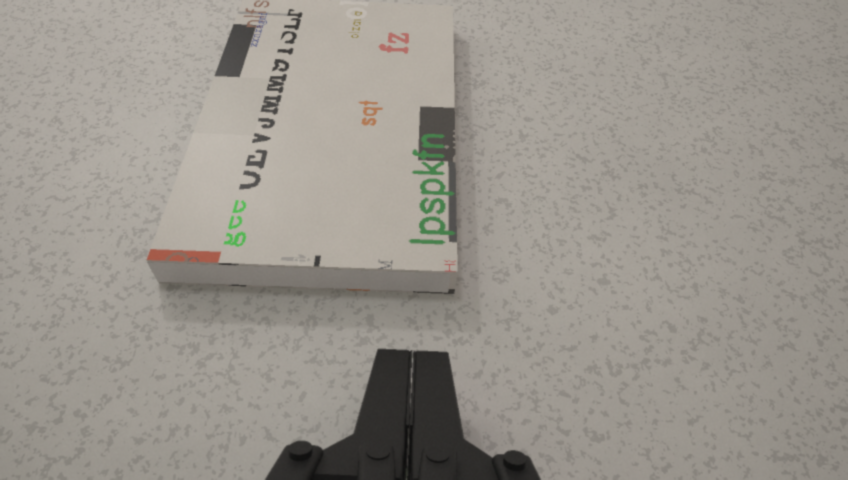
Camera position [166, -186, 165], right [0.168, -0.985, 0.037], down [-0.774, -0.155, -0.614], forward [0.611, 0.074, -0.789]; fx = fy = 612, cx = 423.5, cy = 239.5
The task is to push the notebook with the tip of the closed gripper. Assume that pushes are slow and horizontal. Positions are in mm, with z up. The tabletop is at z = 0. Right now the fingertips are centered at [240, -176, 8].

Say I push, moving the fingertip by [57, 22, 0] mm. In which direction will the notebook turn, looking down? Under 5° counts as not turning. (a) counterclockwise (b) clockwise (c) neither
c
